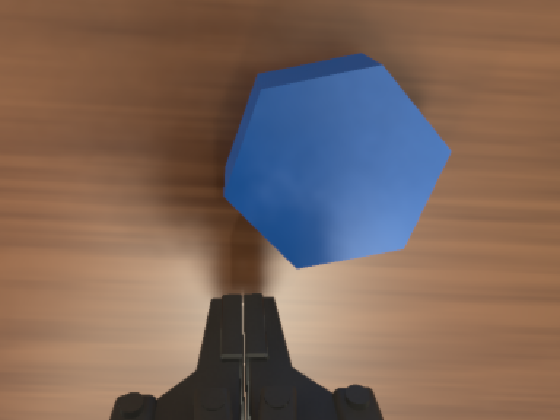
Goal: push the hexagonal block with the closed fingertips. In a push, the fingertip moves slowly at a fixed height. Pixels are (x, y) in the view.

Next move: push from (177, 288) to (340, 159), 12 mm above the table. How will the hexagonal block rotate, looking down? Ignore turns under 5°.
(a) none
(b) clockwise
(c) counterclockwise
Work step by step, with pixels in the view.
In the view, it goes mostly right.
The center of mass is at (329, 160). Projected to the push's height, it's at (331, 164).
The push's line passes through the center of mass.
Pushing right, through the center of mass, slides it with almost no turn.
Answer: a
